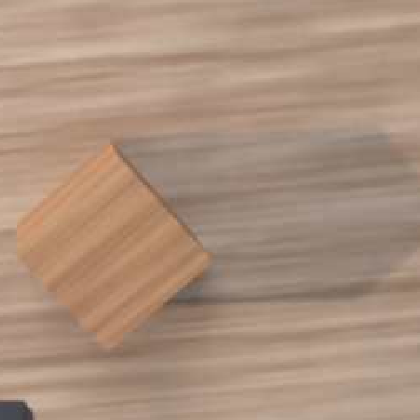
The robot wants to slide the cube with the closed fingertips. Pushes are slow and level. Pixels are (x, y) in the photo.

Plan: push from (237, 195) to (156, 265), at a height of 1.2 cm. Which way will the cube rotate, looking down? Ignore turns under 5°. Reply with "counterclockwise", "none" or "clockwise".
clockwise
